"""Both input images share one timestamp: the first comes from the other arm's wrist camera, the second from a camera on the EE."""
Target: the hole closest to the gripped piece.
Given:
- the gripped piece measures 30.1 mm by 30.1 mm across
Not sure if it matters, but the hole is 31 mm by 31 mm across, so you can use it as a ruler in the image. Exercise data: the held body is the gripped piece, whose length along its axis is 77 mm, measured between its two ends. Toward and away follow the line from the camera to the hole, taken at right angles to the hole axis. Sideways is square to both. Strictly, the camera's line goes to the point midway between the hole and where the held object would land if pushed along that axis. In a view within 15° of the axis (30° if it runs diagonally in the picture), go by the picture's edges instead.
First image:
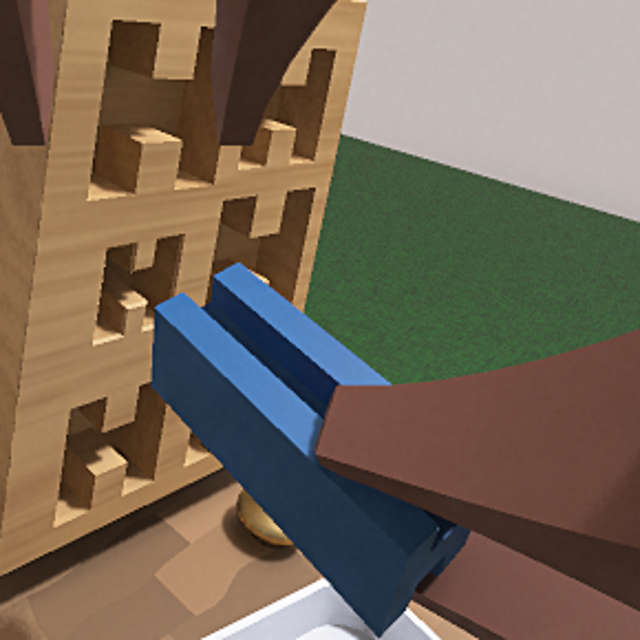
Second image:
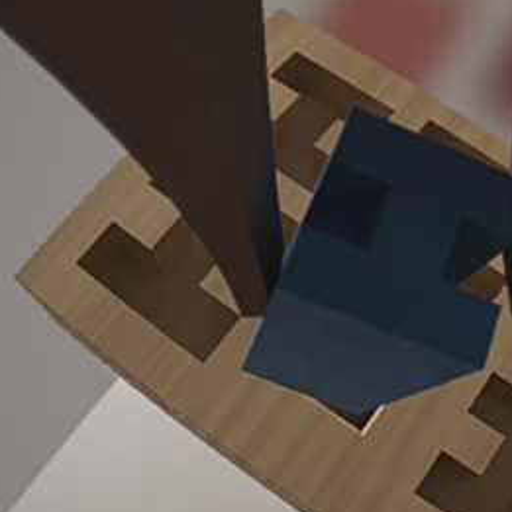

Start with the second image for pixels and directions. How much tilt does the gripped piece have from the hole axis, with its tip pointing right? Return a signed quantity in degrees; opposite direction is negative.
-8

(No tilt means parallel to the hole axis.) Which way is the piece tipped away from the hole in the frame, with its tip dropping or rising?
rising

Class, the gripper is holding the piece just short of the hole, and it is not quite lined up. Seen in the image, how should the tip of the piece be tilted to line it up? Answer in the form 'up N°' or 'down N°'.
down 6°

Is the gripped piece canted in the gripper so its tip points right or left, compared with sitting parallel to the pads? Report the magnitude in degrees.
16° left

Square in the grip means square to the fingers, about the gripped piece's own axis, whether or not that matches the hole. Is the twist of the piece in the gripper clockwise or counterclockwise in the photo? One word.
clockwise

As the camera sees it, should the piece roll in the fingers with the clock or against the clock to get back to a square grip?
against the clock

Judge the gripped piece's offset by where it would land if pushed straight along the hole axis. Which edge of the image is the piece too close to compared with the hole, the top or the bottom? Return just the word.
bottom

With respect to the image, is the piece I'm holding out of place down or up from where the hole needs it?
down

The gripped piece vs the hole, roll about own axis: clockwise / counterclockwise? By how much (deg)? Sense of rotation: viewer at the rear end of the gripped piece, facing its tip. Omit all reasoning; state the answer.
17° counterclockwise
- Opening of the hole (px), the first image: (140, 287)
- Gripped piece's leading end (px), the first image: (195, 323)
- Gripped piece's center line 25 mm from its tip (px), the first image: (258, 383)
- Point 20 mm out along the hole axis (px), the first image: (182, 316)
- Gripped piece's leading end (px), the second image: (320, 335)
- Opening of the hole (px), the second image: (348, 358)
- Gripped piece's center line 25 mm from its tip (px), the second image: (341, 313)
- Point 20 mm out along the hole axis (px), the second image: (353, 338)
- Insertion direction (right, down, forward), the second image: [-0.13, 0.36, 0.92]
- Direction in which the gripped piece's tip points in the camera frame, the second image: [-0.27, 0.26, 0.93]
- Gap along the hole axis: 32.5 mm
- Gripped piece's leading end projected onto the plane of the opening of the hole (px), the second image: (316, 368)
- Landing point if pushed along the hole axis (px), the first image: (123, 276)
